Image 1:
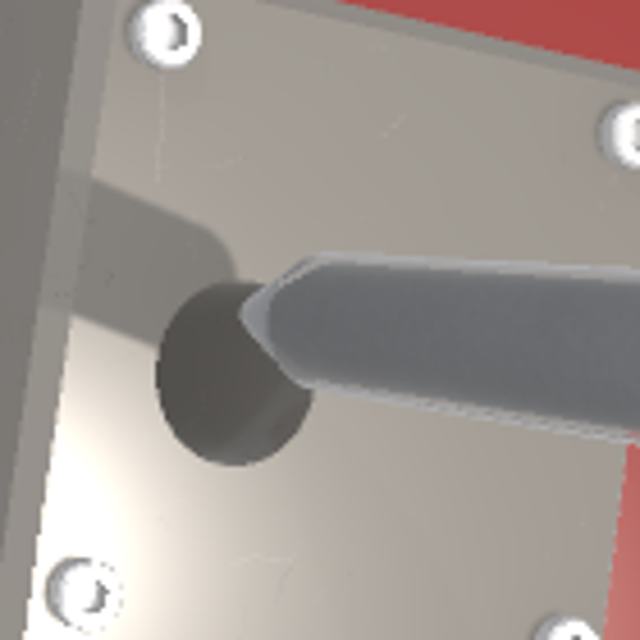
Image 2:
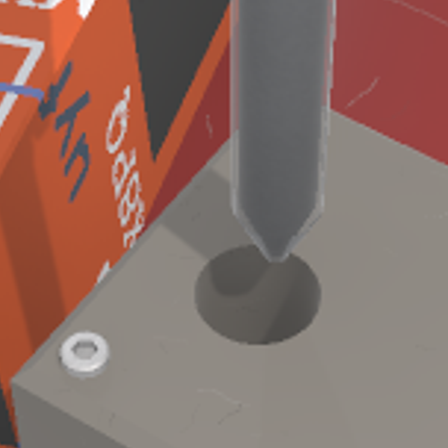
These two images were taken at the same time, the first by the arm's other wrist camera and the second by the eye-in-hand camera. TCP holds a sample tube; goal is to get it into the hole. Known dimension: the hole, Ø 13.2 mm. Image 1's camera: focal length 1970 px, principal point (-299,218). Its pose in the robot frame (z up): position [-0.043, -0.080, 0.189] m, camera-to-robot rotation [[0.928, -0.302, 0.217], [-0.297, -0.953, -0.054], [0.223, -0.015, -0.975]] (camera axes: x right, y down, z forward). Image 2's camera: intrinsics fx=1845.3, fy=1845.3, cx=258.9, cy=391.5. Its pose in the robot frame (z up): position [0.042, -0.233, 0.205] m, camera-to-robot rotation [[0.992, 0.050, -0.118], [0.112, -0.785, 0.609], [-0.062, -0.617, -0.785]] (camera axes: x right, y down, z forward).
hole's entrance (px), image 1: (237,373)
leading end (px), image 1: (254,313)
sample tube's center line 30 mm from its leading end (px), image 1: (570,348)
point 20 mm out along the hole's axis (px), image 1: (426,397)
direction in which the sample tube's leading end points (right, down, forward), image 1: [-0.31, -0.02, 0.95]
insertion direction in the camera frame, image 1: [-0.32, 0.00, 0.95]
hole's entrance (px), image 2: (257,293)
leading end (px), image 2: (276,254)
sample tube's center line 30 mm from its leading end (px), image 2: (282,46)
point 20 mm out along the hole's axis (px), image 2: (261,162)
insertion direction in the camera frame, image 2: [-0.02, 0.58, 0.82]
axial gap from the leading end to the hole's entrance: 1.8 mm
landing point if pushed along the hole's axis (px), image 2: (275,265)
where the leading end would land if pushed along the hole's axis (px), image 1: (239,312)
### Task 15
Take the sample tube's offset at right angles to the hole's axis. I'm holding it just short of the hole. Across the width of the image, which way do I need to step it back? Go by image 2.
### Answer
To the left.
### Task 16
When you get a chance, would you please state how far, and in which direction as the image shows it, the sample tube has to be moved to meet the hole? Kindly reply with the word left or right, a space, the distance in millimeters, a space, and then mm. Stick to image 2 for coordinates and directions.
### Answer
left 1.8 mm
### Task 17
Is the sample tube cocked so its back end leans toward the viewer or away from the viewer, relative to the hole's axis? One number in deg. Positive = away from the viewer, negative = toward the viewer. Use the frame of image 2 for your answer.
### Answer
-0.9
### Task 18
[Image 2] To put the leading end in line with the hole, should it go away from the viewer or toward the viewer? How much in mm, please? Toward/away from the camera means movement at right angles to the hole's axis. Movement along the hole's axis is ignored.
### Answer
toward, 3.9 mm
